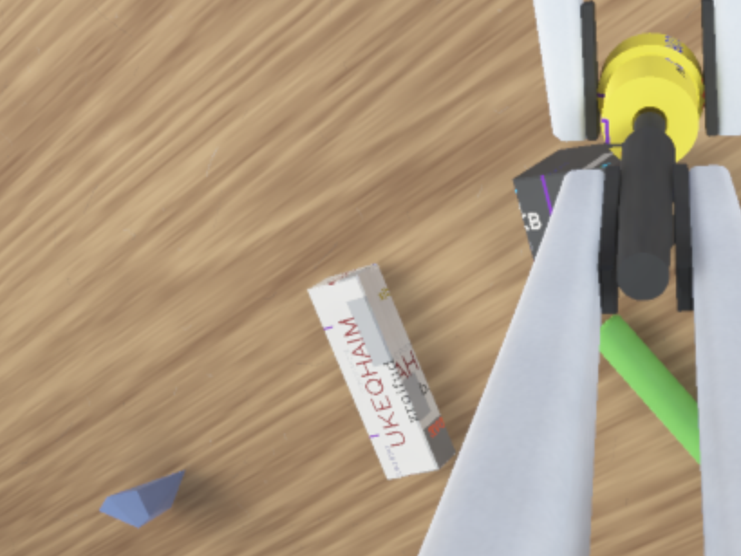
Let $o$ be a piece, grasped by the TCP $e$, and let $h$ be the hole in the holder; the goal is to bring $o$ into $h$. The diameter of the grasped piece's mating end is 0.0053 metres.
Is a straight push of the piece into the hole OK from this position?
Yes. It's lined up and straight, so slide it straight in.
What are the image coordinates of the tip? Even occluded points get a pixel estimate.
(649, 127)
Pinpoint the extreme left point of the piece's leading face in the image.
(633, 126)
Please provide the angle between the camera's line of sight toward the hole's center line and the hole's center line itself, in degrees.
19°
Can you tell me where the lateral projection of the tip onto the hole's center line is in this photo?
(649, 126)
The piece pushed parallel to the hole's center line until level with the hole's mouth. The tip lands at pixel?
(649, 124)
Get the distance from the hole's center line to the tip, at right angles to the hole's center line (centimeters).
0.02 cm
